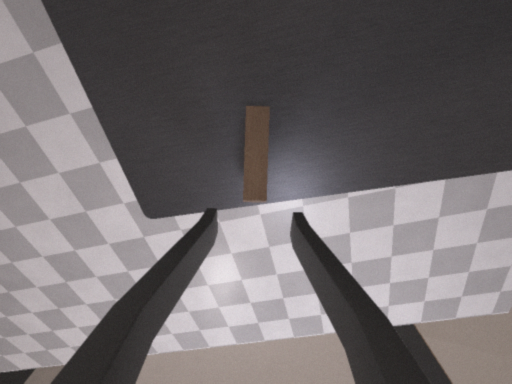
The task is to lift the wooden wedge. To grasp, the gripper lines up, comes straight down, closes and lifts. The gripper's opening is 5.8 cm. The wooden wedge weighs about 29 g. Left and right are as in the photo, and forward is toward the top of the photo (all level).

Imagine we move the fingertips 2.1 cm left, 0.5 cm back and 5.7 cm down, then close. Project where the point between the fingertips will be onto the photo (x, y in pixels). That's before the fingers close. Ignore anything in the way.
(235, 194)

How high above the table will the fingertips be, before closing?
2.8 cm

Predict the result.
A finger hits the wooden wedge on the way in.
